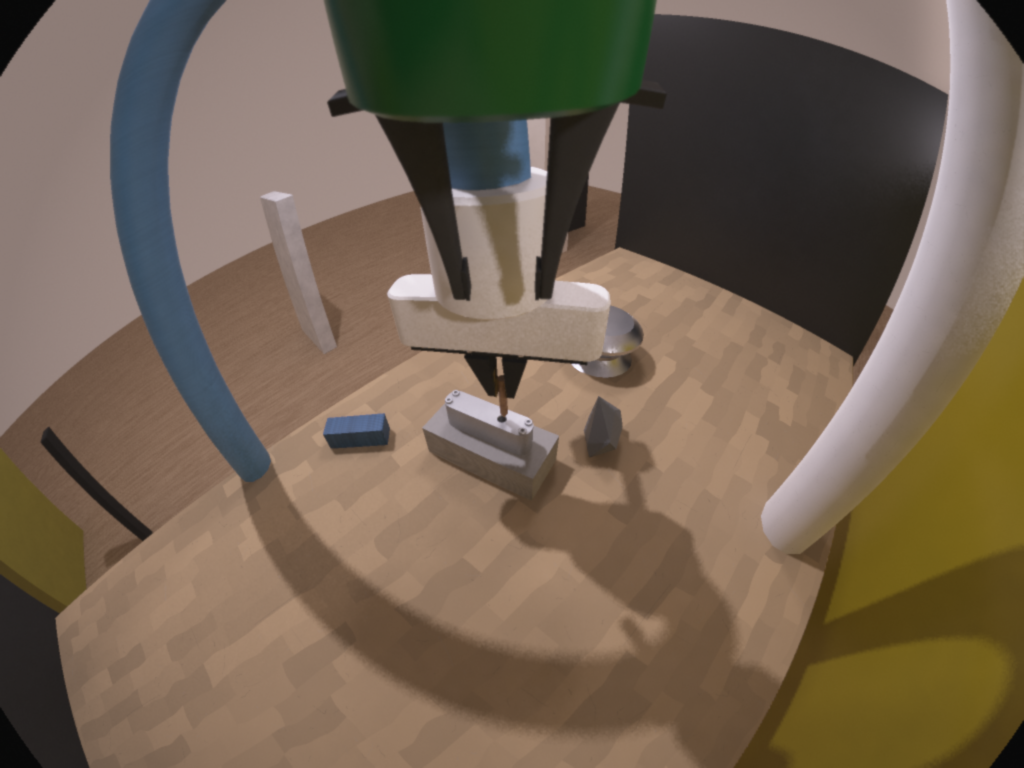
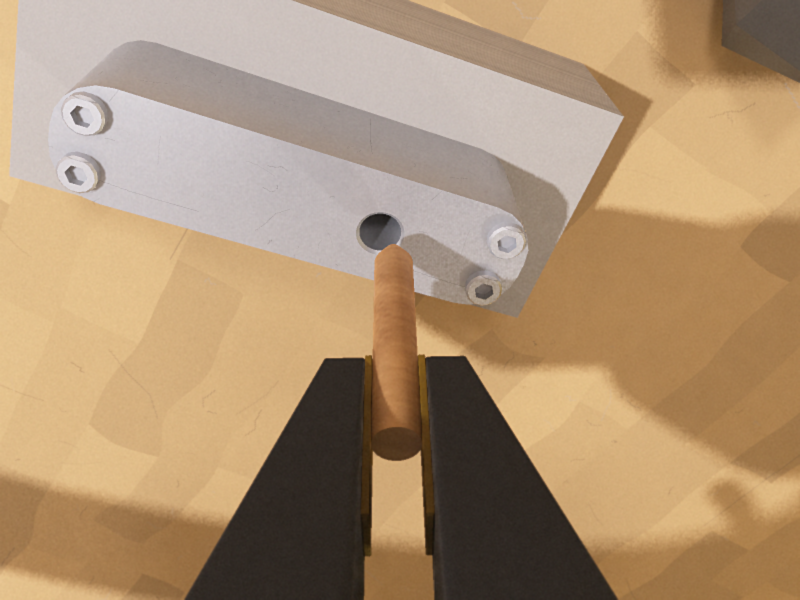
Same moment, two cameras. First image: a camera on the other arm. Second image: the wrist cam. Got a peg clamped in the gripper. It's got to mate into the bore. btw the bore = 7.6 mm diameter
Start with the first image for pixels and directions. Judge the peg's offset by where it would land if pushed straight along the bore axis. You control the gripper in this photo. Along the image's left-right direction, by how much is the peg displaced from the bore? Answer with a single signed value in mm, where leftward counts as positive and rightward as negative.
-2 mm
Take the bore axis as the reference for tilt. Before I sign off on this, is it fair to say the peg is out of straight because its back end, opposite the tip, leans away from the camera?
No
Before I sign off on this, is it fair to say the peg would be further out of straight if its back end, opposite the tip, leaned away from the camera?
No
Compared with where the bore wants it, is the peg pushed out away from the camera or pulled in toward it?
Pulled in
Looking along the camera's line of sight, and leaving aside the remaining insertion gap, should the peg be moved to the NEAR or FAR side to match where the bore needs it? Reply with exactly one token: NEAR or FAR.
FAR
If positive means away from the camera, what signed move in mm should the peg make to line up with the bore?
+1 mm
